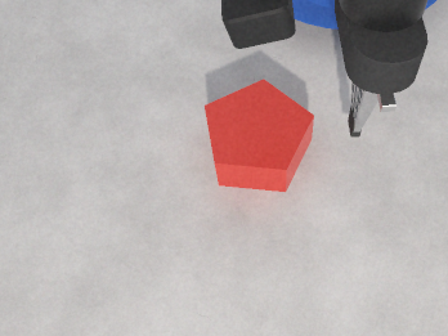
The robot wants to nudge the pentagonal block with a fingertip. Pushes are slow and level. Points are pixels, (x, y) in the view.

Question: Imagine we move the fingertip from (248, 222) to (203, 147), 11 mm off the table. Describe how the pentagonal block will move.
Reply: It slides, and turns clockwise by about 35° (seen from above).
